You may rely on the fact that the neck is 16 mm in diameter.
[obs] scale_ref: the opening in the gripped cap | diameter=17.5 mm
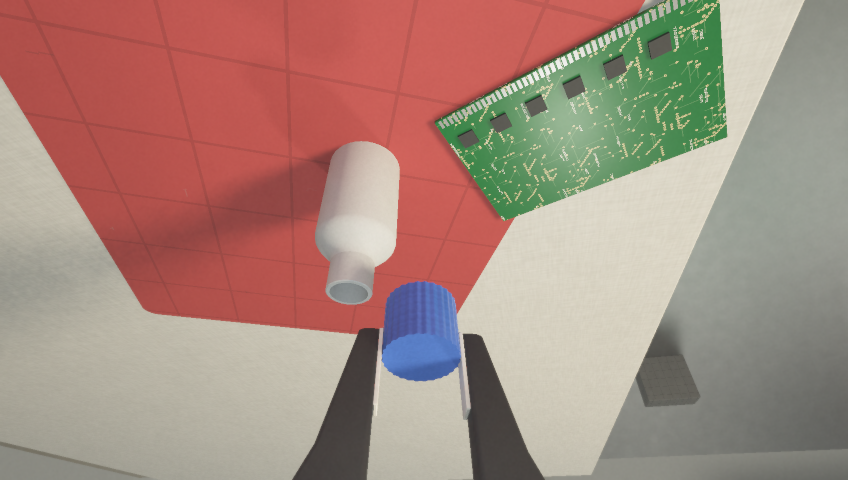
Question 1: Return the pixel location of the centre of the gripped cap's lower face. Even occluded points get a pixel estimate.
[420, 306]
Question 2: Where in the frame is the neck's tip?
[348, 293]
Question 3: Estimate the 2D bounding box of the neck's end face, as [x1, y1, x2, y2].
[325, 280, 372, 305]
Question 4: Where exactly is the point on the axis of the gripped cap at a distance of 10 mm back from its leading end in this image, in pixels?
[420, 331]
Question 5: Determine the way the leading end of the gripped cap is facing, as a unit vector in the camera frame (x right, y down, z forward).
[0.00, -0.61, 0.79]
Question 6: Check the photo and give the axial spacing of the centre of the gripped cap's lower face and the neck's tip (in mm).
9 mm
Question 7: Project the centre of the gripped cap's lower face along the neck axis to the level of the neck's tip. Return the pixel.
[420, 282]
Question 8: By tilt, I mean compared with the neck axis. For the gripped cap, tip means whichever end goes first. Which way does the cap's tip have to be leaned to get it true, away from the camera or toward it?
Toward
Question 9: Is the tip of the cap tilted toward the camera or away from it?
away
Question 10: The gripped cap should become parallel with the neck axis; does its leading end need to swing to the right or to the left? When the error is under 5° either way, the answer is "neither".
neither
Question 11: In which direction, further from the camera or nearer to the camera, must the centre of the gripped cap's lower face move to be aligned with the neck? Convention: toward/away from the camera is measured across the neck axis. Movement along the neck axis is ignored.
Further
